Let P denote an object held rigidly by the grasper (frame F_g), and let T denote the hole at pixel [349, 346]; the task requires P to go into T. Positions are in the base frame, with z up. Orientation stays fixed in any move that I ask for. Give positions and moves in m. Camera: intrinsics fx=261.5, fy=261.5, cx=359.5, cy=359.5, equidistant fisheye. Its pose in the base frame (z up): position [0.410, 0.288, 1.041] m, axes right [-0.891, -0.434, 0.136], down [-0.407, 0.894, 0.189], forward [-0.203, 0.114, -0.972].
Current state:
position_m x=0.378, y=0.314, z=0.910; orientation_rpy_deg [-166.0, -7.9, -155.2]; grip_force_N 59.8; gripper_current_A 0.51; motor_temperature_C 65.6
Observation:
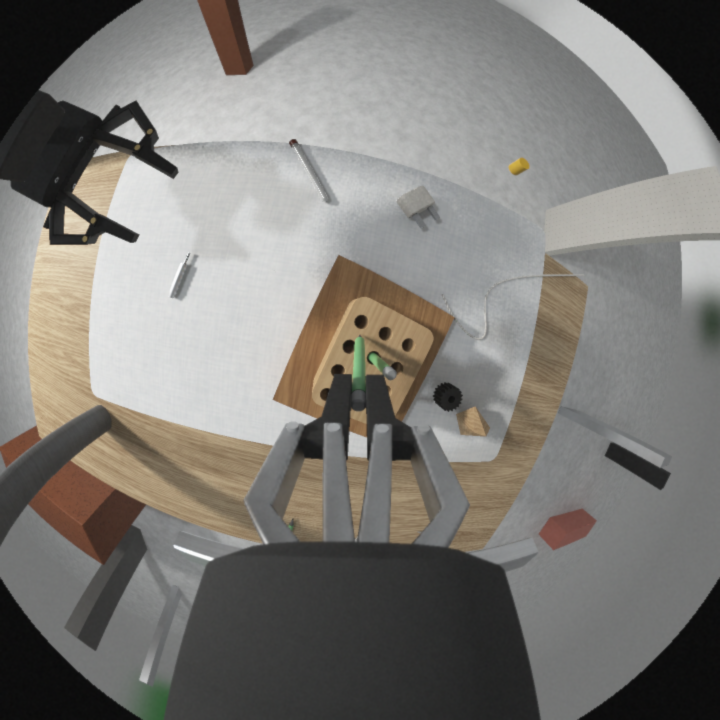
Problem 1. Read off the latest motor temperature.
65.6 C
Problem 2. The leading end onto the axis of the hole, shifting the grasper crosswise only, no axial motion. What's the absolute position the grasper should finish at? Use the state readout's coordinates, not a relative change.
x=0.381, y=0.326, z=0.910
